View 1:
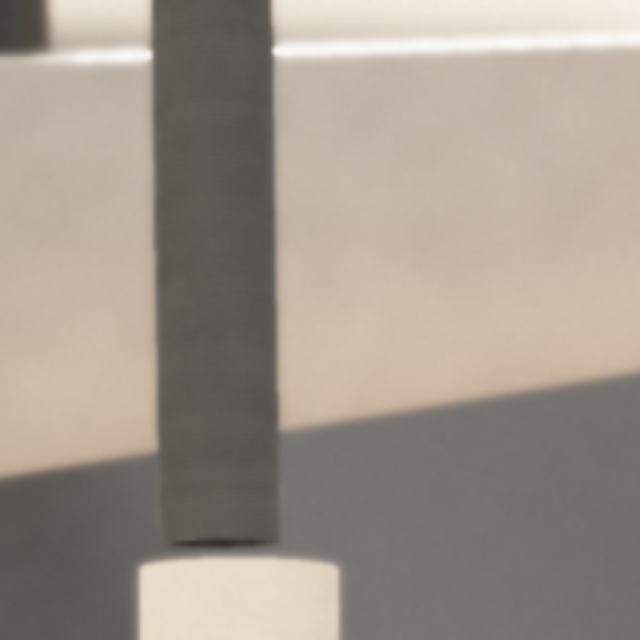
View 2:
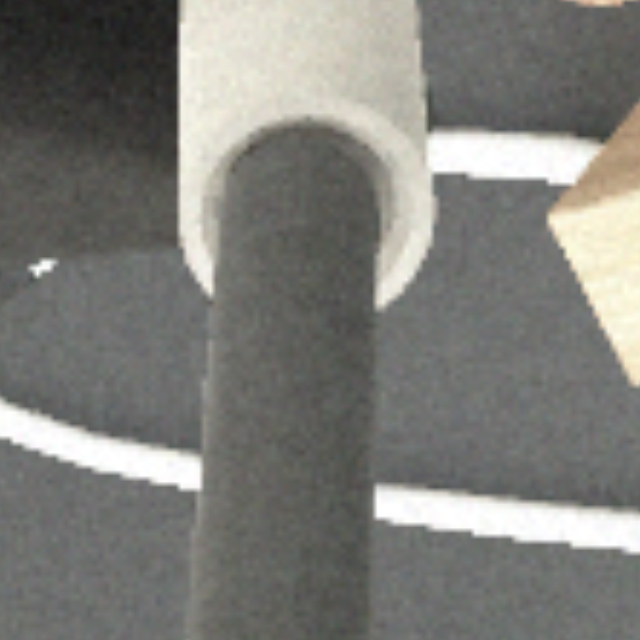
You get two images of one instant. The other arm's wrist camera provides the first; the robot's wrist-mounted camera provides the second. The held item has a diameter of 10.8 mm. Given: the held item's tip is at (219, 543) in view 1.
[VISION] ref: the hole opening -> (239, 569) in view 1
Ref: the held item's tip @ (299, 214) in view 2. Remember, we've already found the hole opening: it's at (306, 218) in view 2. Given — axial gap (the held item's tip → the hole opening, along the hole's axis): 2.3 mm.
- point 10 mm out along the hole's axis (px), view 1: (239, 456)
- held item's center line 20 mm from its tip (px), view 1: (216, 316)
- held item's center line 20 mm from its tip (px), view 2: (291, 390)
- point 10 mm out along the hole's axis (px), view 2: (309, 302)
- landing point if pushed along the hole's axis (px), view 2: (298, 196)
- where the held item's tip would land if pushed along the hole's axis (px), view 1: (219, 569)

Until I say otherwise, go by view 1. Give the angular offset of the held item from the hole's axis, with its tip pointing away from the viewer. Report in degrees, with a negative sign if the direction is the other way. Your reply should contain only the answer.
2.5

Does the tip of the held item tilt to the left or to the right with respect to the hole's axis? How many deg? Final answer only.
right, 0.9°

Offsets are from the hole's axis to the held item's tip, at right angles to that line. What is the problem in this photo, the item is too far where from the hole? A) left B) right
A

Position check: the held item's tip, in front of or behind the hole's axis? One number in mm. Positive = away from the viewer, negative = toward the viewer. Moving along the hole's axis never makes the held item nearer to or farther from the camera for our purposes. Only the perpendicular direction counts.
-0.2
